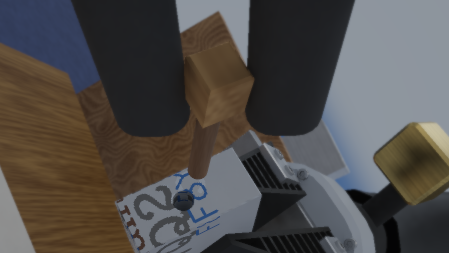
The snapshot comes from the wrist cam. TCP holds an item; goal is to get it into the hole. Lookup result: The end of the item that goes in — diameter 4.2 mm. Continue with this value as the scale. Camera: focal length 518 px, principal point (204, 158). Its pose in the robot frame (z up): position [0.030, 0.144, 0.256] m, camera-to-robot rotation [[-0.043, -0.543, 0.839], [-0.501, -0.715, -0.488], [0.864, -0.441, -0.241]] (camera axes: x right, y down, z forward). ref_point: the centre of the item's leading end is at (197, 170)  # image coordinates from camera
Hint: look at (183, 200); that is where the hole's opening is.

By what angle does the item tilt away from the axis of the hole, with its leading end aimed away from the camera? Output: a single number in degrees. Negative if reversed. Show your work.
Leading end at (197, 170)
30 mm back along its center line: (214, 91)
If it were straight, that would be at (197, 88)
The difference has a component of 2.7 px toward the camera
At about 5.19 px/mm, that's 2.7 / 5.19 = 0.5 mm
Its tail end leans asin(0.5 / 30) = 1° that way, so its leading end points away from the camera
Answer: 1

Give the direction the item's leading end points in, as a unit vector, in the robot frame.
[0.51, -0.70, -0.50]

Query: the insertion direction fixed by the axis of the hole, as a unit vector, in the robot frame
[0.50, -0.75, -0.43]

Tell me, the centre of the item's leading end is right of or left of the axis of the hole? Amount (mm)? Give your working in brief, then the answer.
Leading end at (197, 170), hole at (183, 200)
Gap along the axis ≈ 18.1 mm
Pushed straight in, it lands at (197, 202)
Its miss has a component of 14.3 px right
Scale that way ≈ 4.12 px/mm
Offset = 14.3 / 4.12 = 3.5 mm
Answer: 3.5 mm right

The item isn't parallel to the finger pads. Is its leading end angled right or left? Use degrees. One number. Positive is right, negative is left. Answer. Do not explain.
-9

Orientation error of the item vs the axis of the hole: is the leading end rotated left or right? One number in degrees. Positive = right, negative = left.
-5

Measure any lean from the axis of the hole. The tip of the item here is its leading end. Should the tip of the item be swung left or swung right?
It should be swung right.

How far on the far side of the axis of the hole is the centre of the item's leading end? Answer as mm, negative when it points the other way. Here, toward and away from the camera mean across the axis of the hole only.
-0.8

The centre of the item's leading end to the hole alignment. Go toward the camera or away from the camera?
Away

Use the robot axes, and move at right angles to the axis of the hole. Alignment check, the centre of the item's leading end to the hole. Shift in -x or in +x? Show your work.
Move right ≈ -3.5 mm, along [0.00, -0.49, 0.87]
Move away from the camera ≈ 0.8 mm, along [0.87, 0.43, 0.24]
x: -3.5 × 0.0 + 0.8 × 0.87 = 0.7 mm
Answer: +x

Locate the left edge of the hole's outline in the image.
(172, 200)

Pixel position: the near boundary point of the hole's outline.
(183, 210)

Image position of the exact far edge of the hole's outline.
(182, 190)

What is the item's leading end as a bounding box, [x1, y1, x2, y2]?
[187, 161, 207, 179]

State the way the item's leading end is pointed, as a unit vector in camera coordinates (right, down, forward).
[-0.10, 0.44, 0.89]

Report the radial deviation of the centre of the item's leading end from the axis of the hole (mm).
3.6
